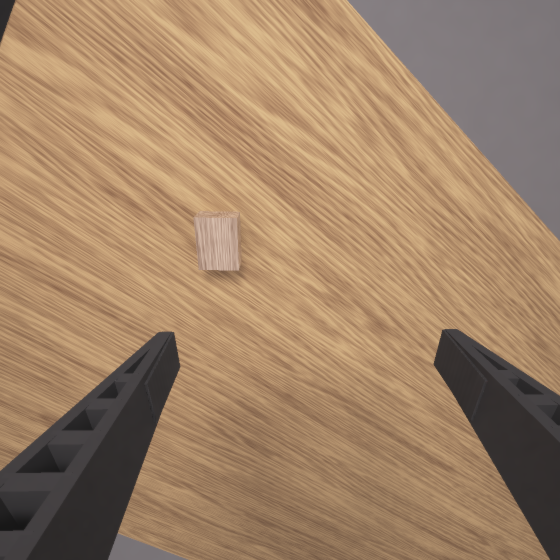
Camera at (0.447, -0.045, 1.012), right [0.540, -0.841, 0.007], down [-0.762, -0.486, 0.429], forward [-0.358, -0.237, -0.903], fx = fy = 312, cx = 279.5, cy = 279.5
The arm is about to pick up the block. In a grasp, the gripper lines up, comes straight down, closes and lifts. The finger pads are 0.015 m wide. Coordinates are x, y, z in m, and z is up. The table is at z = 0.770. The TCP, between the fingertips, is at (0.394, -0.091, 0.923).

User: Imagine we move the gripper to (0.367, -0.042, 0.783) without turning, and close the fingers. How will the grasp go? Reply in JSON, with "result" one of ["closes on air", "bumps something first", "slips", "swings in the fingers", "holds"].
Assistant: {"result": "holds"}
